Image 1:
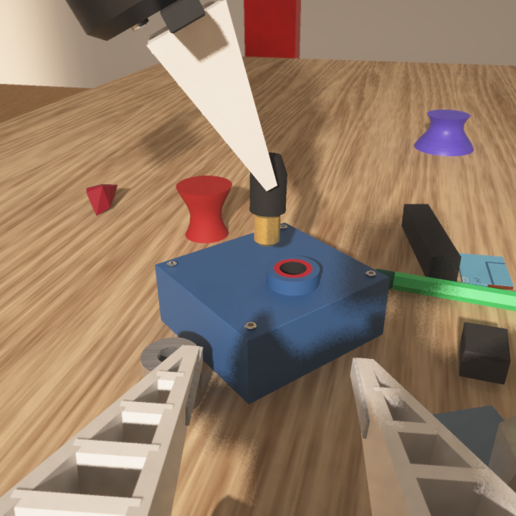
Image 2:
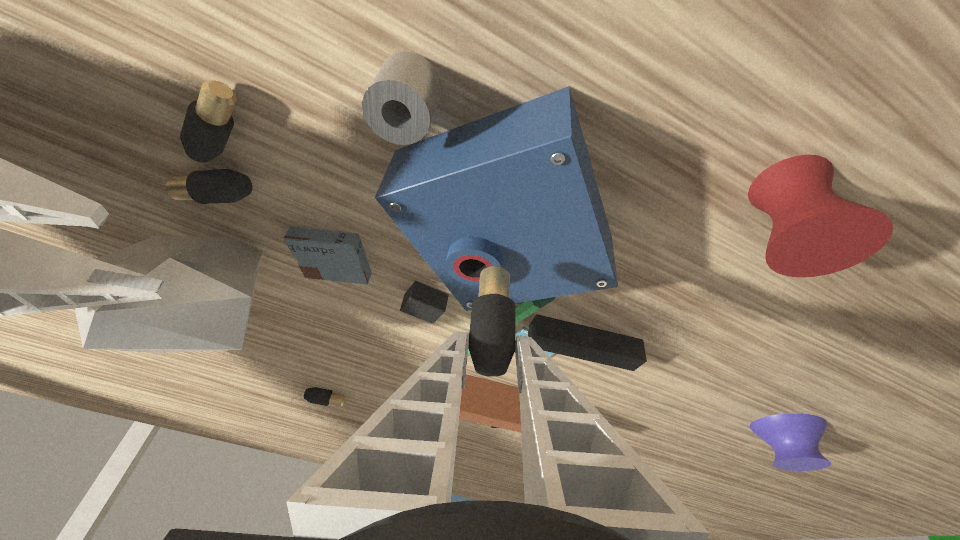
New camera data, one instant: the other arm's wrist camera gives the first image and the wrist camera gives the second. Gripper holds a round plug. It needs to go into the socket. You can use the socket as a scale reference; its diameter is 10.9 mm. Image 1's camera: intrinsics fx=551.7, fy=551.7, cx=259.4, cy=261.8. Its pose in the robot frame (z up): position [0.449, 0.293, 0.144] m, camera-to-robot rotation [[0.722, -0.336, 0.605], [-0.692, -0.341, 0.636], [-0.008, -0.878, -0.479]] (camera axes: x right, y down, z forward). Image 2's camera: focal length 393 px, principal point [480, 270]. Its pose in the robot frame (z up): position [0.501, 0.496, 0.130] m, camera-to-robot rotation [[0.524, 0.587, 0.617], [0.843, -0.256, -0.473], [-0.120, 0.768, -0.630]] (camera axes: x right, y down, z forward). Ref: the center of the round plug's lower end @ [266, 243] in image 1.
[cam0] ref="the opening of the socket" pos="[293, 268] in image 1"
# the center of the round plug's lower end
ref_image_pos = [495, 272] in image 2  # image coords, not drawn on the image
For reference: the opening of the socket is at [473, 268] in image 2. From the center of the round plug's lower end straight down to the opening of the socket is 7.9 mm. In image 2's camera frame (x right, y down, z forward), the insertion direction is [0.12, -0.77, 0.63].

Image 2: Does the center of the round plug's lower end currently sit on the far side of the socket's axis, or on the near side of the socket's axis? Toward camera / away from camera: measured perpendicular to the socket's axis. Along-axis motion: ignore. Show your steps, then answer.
Image 2: tip at [495, 272], socket at [473, 268]
Image 1: tip at [266, 243], socket at [293, 268]
Let g be the gap along the axis, d the offset away from image 2's camera, and s the offset to the right in image 2
s ≈ 8.1 mm
In image 2 it looks -0.1 mm out along the axis: 0.78 g + 0.63 d - 0.02 s = -0.1
In image 1 it looks -10.9 mm across the axis (right is positive): 0.98 d - 0.19 s = -10.9
Solving: g = 7.8 mm, d = -9.6 mm
So: near side
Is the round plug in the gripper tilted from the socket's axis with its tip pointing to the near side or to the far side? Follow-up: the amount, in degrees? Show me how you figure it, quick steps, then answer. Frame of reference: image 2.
If it were straight, the round plug would be seen about 51° from end-on
It's seen about 53° from end-on
Its rear end leans 53 - 51 = 2° to the far side, so its tip points to the near side
So: near side, 2°
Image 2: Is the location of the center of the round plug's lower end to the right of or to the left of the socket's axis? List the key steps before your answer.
Tip at [495, 272], socket at [473, 268]
Gap along the axis ≈ 7.9 mm
Pushed straight in, it lands at [497, 255]
Its miss has a component of 21.8 px right
Scale that way ≈ 2.7 px/mm
Offset = 21.8 / 2.7 = 8.1 mm
So: right
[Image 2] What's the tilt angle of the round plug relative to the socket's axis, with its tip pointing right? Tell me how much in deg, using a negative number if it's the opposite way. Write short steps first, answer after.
Tip at [495, 272]
30 mm back along its center line: [491, 351]
If it were straight, that would be at [485, 349]
The difference has a component of 6.4 px right
At about 3.32 px/mm, that's 6.4 / 3.32 = 1.9 mm
Its rear end leans asin(1.9 / 30) = 4° that way, so its tip points left
So: -4
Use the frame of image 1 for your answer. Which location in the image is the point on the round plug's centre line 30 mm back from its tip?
[268, 170]
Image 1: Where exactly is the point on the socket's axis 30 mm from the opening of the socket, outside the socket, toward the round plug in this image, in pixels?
[294, 198]
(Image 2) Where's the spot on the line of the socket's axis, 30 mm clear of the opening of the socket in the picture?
[461, 337]
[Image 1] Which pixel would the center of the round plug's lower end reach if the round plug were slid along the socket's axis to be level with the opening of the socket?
[266, 260]
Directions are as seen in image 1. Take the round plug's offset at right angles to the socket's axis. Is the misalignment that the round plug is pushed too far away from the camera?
Yes
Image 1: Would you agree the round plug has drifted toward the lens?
No
